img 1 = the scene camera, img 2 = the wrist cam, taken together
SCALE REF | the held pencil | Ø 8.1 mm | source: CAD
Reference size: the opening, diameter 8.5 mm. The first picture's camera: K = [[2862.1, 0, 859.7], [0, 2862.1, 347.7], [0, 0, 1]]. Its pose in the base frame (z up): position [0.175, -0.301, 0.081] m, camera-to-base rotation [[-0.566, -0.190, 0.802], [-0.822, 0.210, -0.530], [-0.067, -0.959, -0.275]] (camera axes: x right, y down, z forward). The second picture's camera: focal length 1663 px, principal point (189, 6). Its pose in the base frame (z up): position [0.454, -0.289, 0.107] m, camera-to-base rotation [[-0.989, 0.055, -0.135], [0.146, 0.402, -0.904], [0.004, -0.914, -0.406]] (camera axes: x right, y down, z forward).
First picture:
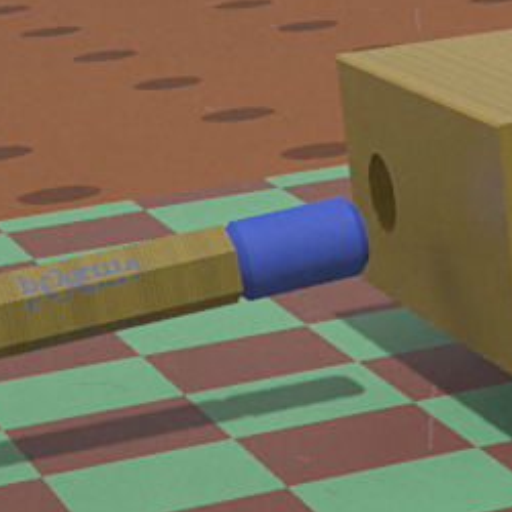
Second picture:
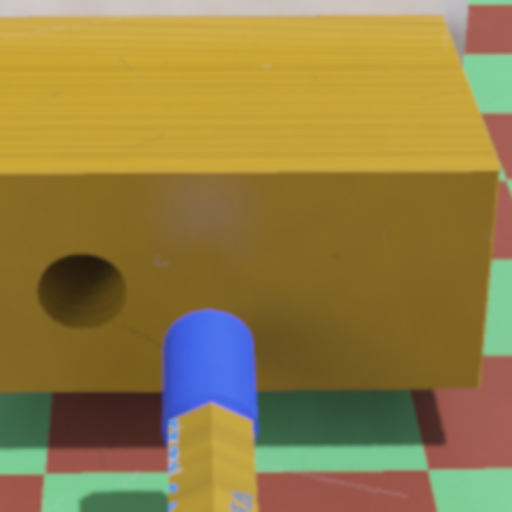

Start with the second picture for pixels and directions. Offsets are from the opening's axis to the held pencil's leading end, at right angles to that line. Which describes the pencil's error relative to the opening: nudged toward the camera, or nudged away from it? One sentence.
It's nudged away from the camera.
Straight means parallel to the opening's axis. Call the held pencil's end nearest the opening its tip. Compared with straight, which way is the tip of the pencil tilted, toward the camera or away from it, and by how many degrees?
Toward the camera, 3°
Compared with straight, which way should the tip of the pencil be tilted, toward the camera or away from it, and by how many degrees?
Away from the camera, 3°
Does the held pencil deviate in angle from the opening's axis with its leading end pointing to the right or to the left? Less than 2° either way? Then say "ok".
ok
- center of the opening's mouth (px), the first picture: (382, 193)
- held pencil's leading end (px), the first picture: (359, 234)
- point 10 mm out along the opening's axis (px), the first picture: (288, 209)
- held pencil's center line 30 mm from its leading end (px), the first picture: (58, 303)
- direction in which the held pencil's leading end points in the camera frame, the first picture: [0.89, -0.24, 0.40]
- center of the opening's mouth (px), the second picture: (82, 292)
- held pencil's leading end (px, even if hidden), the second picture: (208, 339)
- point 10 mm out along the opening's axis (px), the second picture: (77, 355)
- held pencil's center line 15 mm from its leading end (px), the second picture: (210, 454)
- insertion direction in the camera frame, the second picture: [-0.02, -0.41, 0.91]
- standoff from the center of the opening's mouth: 0.006 m
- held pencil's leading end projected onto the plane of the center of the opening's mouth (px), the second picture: (206, 300)
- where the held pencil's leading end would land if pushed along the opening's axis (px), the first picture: (419, 223)
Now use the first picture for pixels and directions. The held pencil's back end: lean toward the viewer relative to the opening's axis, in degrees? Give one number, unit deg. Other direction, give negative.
-1
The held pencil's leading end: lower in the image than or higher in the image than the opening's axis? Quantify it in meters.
lower, 0.004 m
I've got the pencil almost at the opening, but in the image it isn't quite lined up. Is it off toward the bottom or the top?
bottom
